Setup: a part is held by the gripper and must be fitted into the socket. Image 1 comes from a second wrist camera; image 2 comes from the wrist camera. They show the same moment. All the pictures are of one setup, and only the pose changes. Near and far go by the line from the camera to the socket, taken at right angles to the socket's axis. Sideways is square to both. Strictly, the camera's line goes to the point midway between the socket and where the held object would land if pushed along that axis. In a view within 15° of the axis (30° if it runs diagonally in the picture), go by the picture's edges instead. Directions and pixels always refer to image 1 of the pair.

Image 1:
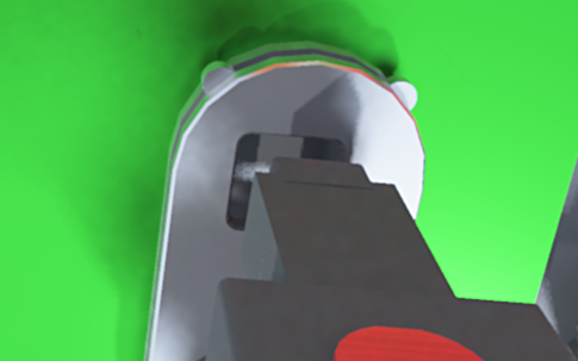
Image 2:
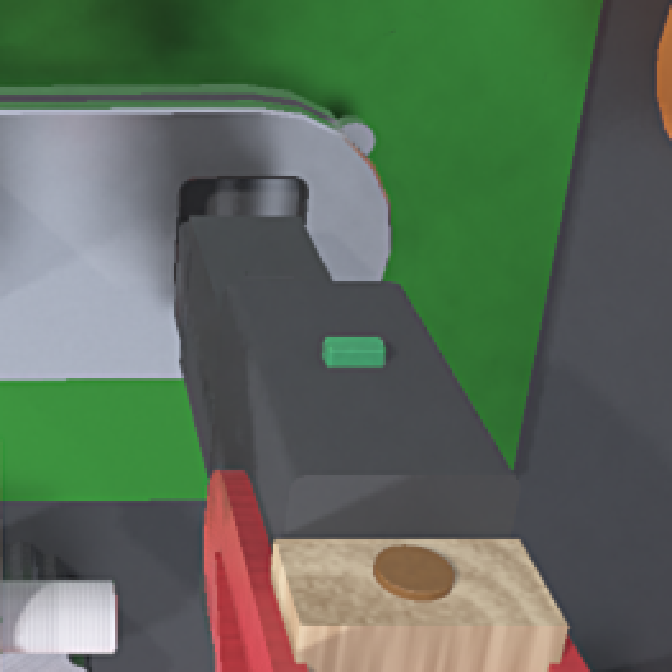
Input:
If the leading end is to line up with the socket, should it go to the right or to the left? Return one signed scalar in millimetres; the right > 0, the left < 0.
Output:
-2.6

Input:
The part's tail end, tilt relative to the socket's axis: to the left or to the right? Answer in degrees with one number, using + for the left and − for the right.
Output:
0

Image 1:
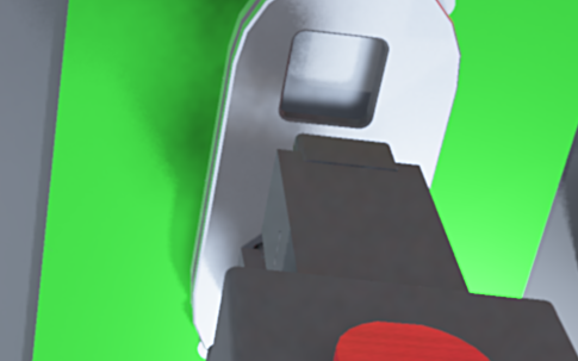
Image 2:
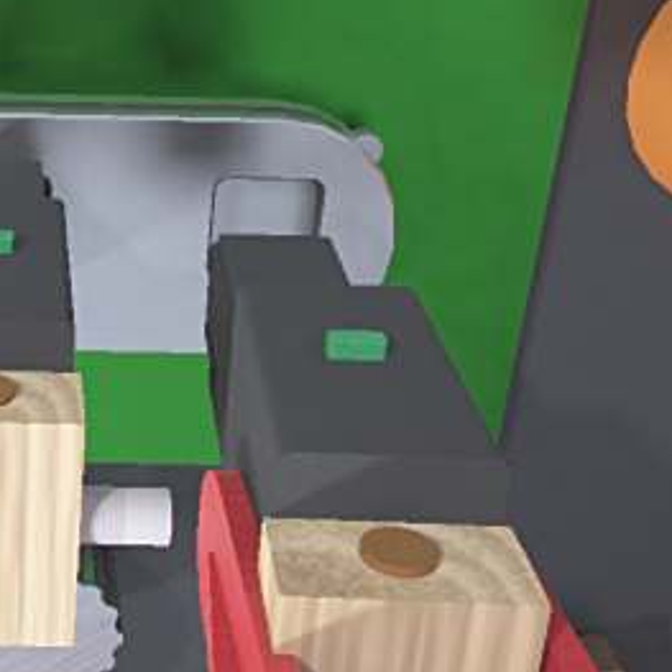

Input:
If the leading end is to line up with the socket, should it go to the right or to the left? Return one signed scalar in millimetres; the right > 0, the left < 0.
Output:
5.6

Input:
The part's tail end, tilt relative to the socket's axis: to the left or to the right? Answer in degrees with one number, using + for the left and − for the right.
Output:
4
